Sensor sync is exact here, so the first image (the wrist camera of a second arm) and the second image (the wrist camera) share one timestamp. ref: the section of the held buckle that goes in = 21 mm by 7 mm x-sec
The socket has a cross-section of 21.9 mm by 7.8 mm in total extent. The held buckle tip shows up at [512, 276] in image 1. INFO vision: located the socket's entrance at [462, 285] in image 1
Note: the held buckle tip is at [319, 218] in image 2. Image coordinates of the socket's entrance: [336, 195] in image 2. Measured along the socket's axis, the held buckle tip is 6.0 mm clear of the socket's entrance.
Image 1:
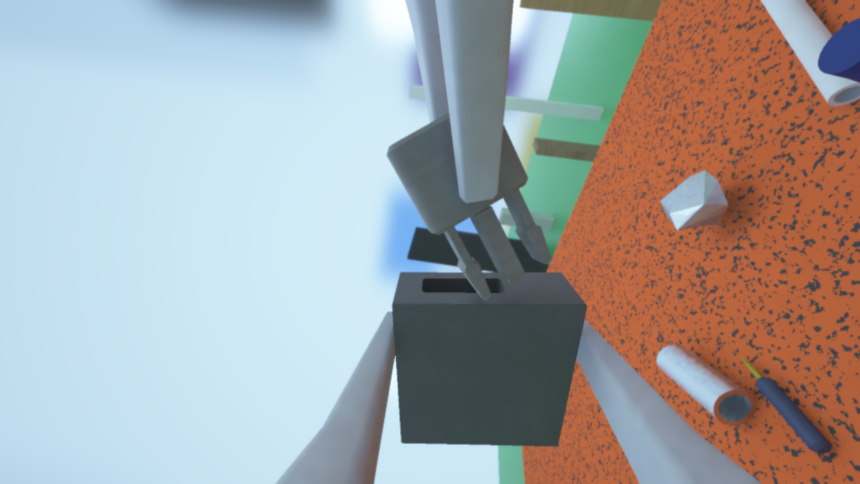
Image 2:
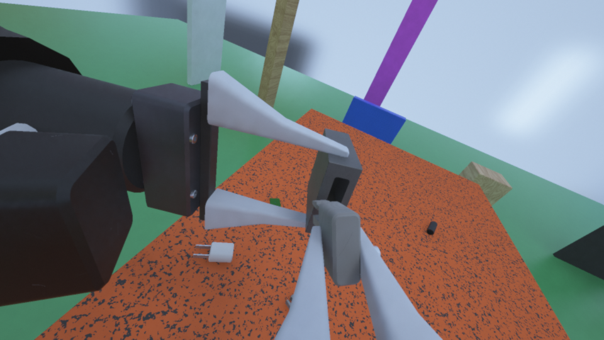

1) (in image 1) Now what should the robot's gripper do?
Tilt the held buckle's back end 28.8° right, pivoting on its tip. Roll it 13.5° clockwise, as seen from its back end. Move the held buckle 12.7 mm left and 3.6 mm to the far side. Then guide it straight in.
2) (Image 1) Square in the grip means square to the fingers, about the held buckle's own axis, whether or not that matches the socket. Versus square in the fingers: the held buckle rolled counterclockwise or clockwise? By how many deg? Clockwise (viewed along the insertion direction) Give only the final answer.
2.2° counterclockwise
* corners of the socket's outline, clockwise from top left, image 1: [422, 278], [500, 278], [505, 293], [421, 292]
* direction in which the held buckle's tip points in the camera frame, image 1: [0.48, 0.85, 0.23]
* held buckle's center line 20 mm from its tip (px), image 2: [330, 230]
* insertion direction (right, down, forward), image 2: [0.05, -0.48, 0.88]
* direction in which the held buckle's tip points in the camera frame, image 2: [-0.15, -0.04, 0.99]
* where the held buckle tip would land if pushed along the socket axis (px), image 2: [319, 210]
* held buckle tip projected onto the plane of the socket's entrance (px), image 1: [510, 296]
